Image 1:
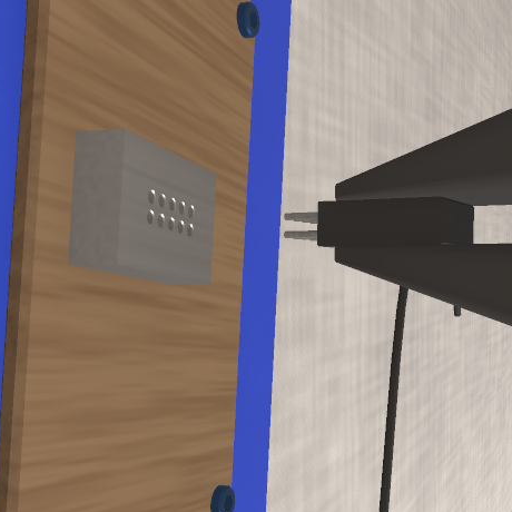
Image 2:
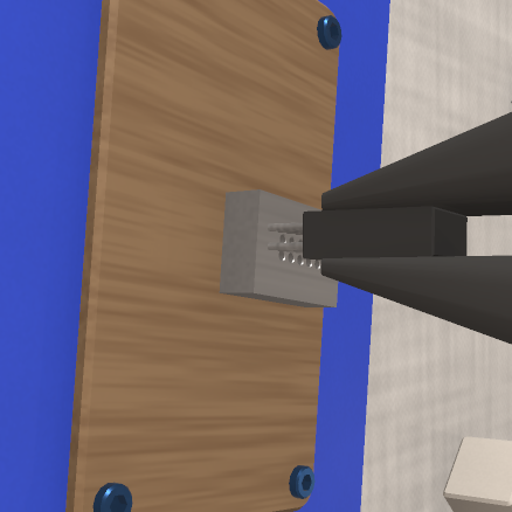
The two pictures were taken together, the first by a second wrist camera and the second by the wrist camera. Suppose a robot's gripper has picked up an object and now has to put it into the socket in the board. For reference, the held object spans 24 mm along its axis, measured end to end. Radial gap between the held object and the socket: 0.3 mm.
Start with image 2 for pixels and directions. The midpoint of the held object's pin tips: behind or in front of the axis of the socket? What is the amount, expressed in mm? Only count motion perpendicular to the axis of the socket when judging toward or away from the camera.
18.7 mm in front
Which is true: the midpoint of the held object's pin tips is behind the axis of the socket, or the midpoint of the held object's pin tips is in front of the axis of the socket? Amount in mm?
18.7 mm in front
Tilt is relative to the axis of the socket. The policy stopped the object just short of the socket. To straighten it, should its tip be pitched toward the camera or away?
Its tip should be pitched away from the camera.
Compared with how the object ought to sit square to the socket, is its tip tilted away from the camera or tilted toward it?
Toward it
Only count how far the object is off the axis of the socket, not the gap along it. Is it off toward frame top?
Yes
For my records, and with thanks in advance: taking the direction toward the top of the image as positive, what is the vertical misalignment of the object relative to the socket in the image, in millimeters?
+2.0 mm
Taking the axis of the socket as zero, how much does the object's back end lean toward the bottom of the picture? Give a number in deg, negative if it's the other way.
+1
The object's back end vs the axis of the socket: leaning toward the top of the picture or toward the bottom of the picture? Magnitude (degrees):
1 degree down
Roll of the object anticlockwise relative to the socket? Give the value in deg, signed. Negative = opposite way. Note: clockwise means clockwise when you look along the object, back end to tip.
+6
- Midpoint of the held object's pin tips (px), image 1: [302, 227]
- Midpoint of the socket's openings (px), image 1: [171, 214]
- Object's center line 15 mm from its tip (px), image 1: [398, 225]
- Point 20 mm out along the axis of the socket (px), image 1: [316, 212]
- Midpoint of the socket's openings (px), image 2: [300, 252]
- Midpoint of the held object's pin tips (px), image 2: [287, 239]
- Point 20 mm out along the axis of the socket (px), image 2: [409, 248]
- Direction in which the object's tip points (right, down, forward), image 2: [-0.89, -0.03, 0.46]
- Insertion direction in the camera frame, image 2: [-0.82, -0.03, 0.57]
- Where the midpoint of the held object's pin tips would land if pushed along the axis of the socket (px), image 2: [226, 241]
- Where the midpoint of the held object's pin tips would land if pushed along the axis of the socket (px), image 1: [235, 228]
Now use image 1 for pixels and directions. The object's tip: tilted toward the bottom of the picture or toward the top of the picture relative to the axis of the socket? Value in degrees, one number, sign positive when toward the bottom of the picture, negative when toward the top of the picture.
+1
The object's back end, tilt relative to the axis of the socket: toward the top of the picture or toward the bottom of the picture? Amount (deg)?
1 degree up
